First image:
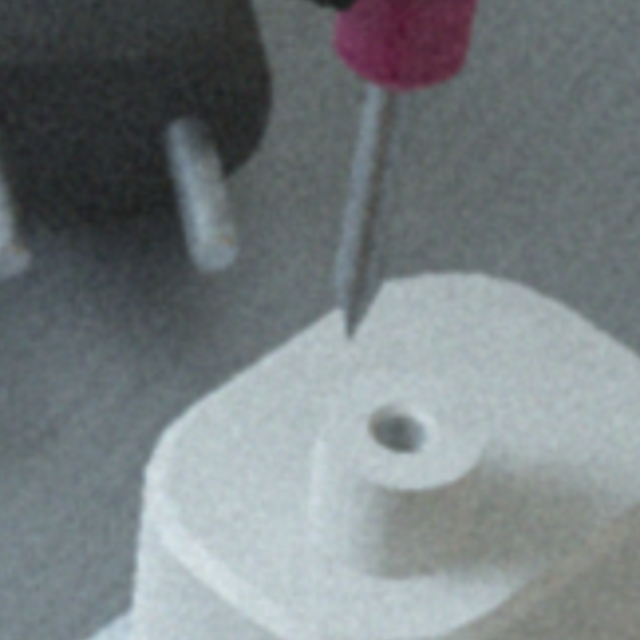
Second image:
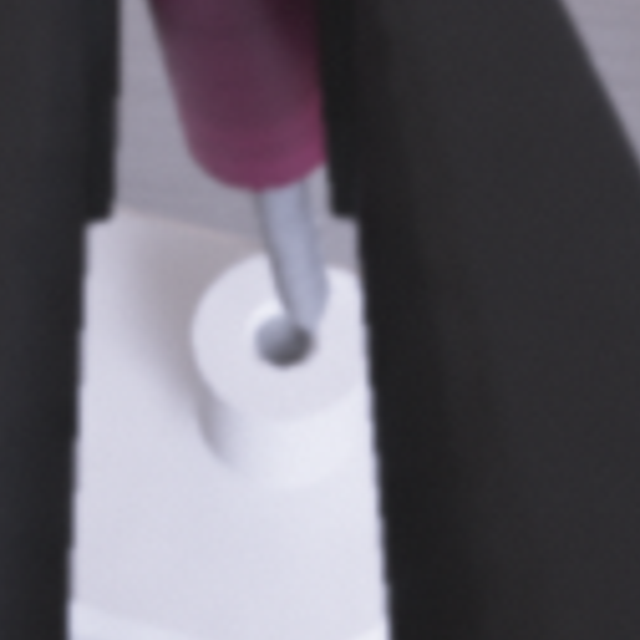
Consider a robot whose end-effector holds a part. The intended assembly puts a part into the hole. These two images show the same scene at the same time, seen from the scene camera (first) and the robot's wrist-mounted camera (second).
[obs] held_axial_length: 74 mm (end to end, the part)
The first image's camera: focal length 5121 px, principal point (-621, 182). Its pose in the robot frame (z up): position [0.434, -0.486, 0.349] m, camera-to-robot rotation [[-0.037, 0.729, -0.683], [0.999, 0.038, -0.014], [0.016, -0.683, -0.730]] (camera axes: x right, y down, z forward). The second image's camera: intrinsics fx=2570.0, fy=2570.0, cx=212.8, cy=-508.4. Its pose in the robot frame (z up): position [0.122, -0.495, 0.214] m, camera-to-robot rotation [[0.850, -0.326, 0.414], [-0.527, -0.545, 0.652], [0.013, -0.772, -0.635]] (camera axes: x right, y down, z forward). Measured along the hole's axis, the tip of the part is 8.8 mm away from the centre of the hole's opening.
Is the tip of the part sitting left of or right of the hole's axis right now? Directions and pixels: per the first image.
left
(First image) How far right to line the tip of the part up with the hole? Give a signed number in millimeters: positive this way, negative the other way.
+4.8
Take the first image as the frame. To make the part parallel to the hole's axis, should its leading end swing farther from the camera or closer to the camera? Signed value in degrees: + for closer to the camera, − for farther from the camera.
-7
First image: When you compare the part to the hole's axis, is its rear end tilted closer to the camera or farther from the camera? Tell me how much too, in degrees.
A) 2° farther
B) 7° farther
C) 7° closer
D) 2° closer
B
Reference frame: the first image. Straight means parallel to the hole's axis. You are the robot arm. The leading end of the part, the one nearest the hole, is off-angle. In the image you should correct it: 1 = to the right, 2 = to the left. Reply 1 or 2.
1
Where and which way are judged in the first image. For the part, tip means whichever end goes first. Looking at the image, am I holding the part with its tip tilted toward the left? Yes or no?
Yes
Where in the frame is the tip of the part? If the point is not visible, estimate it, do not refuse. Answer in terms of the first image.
(349, 337)
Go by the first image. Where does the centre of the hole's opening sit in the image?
(402, 428)
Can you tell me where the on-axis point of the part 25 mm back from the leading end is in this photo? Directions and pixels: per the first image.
(397, 61)
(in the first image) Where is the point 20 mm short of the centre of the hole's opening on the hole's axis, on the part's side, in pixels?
(430, 236)
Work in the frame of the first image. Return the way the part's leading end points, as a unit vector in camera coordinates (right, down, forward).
[-0.02, 0.80, 0.60]
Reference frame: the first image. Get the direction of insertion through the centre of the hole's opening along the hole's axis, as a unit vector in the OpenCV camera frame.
[0.04, 0.73, 0.68]
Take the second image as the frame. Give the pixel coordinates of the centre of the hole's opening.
(283, 335)
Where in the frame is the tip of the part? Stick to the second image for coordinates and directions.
(313, 331)
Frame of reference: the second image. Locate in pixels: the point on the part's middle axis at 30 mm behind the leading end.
(255, 84)
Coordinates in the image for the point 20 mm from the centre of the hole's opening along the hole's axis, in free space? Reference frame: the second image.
(285, 181)
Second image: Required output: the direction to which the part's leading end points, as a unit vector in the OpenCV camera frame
[0.14, 0.70, 0.70]
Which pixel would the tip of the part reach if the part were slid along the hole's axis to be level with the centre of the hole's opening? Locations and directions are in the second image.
(311, 395)
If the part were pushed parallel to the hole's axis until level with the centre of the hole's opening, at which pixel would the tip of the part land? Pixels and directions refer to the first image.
(338, 420)
